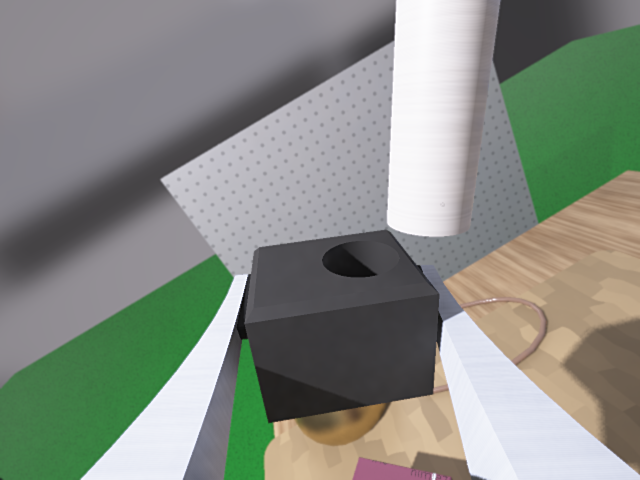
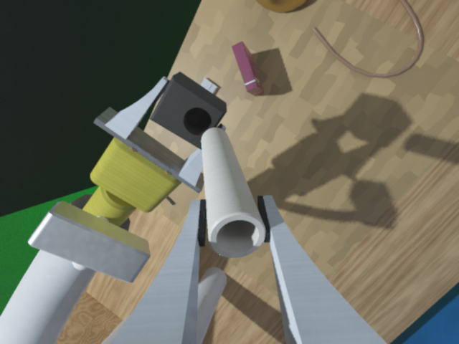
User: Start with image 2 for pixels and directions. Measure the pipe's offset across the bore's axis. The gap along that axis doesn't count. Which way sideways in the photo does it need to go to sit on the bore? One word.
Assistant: left

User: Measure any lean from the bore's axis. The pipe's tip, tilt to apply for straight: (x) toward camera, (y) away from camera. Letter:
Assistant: x

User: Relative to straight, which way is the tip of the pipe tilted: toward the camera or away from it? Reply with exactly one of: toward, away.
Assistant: away

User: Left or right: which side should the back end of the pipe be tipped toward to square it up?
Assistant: Left

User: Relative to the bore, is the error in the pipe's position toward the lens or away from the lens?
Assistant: Away from the lens

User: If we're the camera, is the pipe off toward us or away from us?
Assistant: away from us
